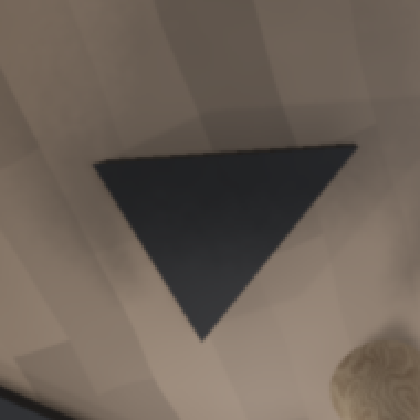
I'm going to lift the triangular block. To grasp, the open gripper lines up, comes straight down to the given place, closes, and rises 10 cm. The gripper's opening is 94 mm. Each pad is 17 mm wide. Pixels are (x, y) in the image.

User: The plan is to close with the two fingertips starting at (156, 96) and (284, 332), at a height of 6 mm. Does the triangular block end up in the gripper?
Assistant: Yes
